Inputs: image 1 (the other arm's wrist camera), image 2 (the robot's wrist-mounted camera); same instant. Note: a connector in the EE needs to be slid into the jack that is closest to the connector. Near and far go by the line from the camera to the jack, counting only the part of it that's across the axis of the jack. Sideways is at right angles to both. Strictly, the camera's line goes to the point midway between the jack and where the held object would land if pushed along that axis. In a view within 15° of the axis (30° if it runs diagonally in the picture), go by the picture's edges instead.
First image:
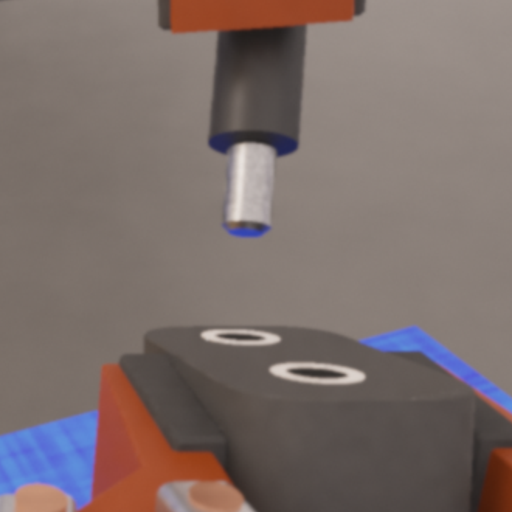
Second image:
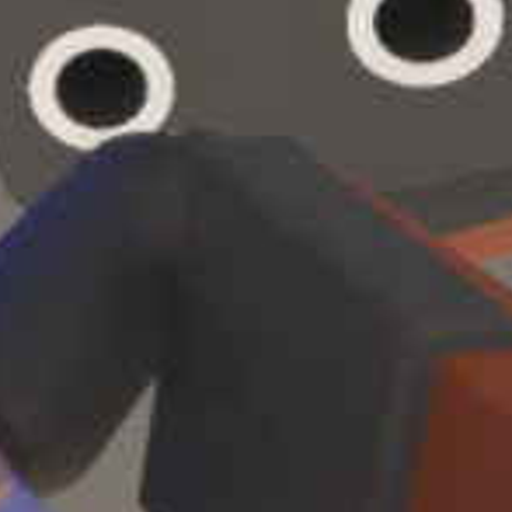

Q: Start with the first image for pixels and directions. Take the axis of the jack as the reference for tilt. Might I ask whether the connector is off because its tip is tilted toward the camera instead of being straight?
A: Yes
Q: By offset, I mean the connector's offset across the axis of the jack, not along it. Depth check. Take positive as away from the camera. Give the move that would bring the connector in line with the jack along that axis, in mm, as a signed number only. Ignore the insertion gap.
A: +4.0
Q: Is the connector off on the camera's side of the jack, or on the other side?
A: the camera's side
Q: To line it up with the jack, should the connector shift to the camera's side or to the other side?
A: the other side
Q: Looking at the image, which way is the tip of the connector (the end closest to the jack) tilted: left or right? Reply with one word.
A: left
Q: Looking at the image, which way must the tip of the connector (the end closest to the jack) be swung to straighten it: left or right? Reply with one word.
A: right
